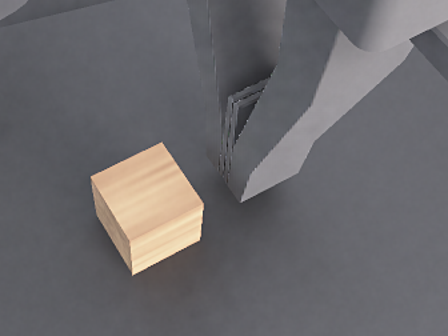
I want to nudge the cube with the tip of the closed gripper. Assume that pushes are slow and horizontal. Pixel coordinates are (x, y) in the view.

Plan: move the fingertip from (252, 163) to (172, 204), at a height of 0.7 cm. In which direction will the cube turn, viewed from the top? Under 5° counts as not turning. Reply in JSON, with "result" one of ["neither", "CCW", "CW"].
{"result": "neither"}
